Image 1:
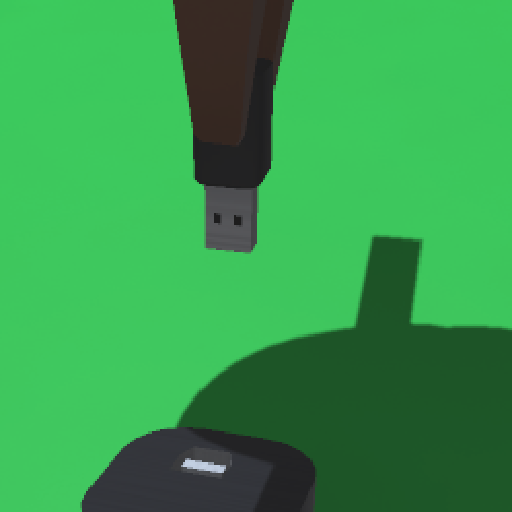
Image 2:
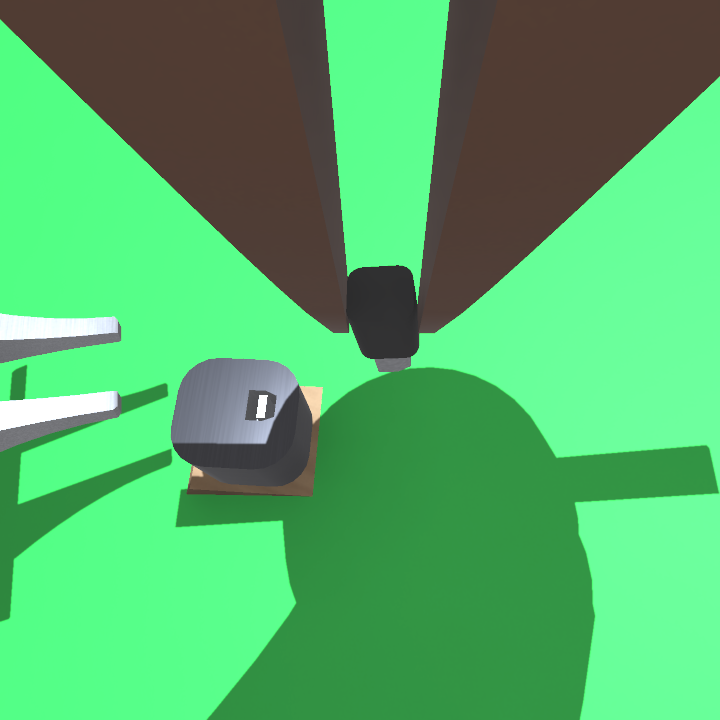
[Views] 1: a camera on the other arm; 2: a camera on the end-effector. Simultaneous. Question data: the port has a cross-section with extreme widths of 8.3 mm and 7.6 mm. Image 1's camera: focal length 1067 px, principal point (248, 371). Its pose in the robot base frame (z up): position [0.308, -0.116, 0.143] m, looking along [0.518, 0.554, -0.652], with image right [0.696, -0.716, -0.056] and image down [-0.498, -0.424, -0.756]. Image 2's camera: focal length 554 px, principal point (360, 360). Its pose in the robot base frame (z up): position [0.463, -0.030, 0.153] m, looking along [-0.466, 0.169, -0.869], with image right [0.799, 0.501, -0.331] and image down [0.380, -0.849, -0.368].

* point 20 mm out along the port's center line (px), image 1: (205, 337)
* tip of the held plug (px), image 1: (233, 242)
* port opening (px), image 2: (261, 405)
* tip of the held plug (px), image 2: (394, 355)
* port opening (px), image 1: (204, 461)
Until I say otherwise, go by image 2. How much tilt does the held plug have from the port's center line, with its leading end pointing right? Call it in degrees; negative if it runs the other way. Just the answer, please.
6
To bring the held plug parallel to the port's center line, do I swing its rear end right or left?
right
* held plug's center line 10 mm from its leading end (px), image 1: (233, 186)
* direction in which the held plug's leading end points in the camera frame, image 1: [-0.01, 0.86, 0.51]
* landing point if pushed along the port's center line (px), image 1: (230, 364)
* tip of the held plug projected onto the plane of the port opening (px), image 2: (394, 387)
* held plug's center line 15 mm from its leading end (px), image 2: (388, 328)
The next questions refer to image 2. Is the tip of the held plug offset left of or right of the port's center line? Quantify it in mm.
35 mm right
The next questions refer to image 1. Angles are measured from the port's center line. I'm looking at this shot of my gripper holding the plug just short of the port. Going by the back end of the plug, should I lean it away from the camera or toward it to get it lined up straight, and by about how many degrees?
Away from the camera, 6°
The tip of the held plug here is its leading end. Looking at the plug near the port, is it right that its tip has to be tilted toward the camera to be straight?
Yes
